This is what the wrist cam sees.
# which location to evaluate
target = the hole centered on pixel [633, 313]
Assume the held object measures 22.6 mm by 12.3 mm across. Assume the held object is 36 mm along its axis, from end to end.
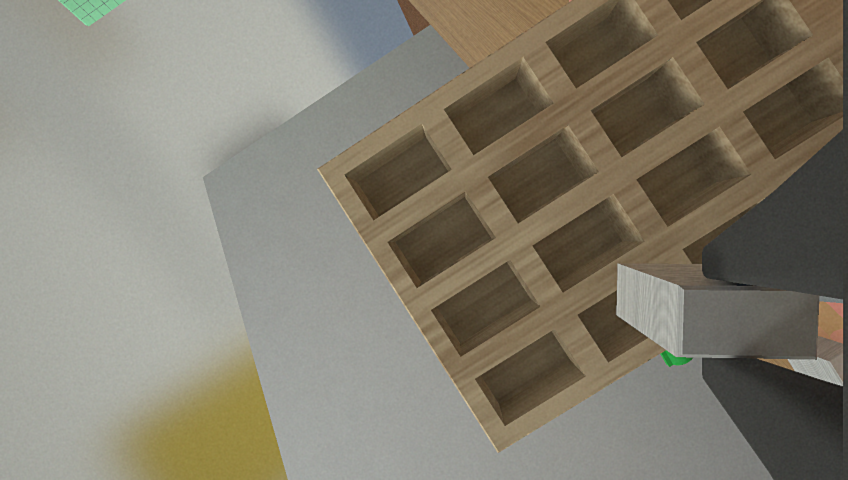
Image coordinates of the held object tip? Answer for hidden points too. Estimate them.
[665, 289]
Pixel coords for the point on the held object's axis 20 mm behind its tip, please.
[704, 304]
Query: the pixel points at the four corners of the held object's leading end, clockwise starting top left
[619, 266], [712, 266], [711, 312], [618, 311]
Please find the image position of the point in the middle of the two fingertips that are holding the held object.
[715, 313]
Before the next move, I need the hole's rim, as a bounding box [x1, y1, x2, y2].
[577, 263, 691, 362]
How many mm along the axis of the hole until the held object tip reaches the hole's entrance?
13 mm
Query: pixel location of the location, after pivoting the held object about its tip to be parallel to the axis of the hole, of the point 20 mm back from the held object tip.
[705, 298]
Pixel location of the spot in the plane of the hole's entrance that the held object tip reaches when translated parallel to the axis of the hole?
[645, 284]
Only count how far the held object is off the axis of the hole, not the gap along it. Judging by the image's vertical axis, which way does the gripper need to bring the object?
Down
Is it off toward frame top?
Yes
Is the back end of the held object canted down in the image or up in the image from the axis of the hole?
down
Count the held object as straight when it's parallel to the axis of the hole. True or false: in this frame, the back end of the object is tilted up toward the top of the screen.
False
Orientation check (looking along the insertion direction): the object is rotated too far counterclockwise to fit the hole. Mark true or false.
False
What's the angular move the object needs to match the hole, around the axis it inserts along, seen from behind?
33 degrees counterclockwise
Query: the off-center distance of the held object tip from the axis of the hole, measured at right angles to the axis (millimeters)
8
